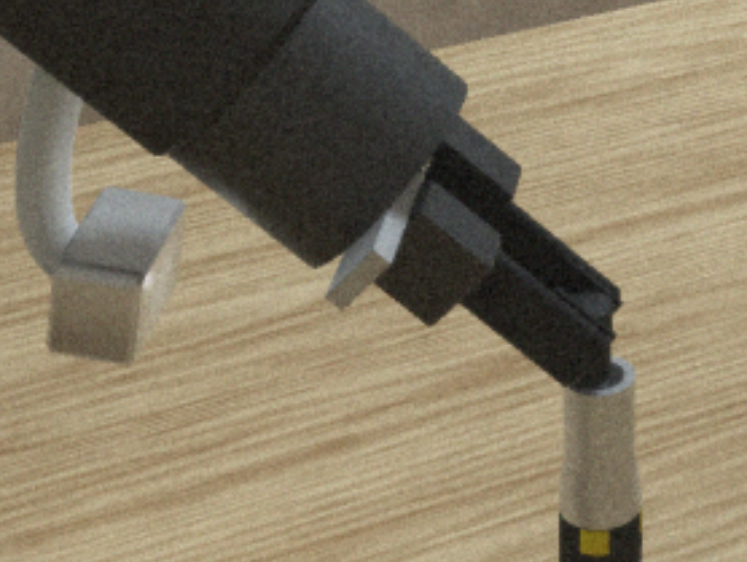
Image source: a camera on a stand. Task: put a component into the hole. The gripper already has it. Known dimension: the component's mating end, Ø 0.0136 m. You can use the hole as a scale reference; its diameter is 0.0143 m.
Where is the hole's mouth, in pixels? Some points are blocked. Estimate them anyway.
(598, 375)
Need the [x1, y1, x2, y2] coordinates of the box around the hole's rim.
[572, 360, 624, 390]
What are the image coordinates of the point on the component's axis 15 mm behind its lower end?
(586, 327)
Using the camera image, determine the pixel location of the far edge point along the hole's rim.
(598, 360)
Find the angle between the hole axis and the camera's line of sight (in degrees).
56
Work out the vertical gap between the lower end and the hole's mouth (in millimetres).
0.2
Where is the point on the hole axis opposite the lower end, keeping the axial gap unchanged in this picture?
(598, 374)
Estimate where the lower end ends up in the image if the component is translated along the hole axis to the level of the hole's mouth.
(587, 375)
